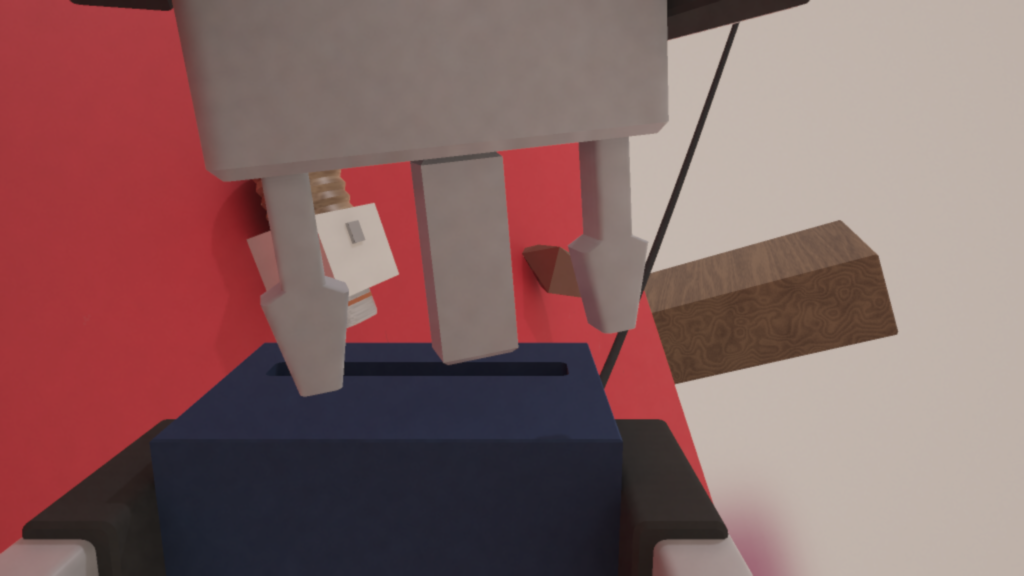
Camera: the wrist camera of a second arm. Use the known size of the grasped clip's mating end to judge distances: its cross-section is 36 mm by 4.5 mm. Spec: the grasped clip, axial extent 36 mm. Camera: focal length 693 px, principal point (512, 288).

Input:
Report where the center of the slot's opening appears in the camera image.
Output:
(419, 368)
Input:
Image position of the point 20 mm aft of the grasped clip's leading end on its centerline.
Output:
(453, 137)
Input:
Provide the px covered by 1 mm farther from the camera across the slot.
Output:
2.7
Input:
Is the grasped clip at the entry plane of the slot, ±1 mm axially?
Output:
No
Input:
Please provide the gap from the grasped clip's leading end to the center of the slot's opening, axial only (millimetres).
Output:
8
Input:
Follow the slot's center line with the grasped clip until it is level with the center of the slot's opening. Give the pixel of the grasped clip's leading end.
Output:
(476, 430)
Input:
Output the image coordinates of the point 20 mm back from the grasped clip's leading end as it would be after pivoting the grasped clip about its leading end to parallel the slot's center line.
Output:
(472, 136)
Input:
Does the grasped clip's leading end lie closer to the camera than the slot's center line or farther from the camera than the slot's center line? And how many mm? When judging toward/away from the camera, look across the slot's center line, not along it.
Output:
19 mm closer
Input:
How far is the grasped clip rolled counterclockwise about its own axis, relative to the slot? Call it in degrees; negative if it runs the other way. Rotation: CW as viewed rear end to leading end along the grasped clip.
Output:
19
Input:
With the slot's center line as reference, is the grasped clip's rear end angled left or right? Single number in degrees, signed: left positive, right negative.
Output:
5
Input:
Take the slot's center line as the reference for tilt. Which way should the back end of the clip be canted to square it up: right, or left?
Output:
It should be canted right.
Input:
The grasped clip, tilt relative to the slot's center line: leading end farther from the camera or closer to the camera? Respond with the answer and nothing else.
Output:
Farther
